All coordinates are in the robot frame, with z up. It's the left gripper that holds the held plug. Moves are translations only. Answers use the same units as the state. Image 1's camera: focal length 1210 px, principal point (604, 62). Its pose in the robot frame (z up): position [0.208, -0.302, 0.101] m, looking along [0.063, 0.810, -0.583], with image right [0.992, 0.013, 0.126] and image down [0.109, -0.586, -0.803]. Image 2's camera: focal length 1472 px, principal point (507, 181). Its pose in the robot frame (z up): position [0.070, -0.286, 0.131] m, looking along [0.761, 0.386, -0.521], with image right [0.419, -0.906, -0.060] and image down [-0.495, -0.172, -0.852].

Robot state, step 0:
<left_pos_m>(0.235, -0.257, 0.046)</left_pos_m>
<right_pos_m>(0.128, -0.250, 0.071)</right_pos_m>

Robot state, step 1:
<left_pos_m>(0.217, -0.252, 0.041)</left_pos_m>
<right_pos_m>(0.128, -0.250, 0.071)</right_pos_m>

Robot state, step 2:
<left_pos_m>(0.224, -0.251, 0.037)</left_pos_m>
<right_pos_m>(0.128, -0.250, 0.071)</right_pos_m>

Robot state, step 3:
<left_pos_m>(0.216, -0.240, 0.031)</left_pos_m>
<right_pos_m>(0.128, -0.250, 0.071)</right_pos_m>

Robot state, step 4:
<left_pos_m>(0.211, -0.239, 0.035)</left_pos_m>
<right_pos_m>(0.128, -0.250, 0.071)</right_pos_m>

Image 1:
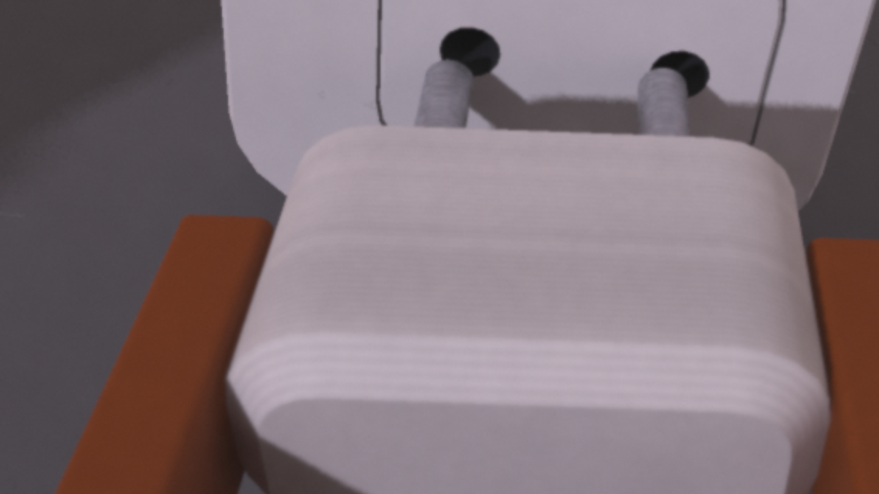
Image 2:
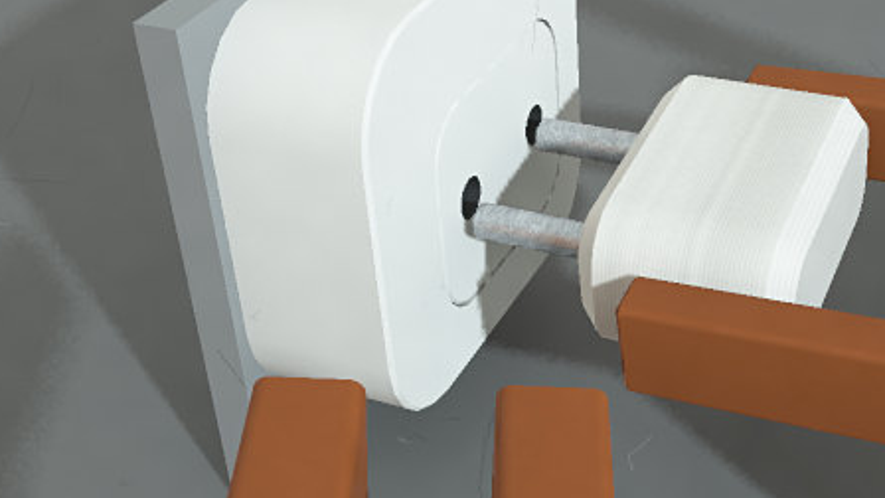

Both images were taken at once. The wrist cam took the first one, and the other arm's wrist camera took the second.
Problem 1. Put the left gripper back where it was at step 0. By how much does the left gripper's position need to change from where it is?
(0.024, -0.018, 0.011)
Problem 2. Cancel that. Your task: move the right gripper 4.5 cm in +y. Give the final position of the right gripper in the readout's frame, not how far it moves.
(0.128, -0.205, 0.071)
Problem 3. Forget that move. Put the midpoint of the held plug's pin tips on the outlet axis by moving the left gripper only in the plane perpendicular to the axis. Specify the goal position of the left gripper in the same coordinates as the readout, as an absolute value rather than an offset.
(0.213, -0.239, 0.036)
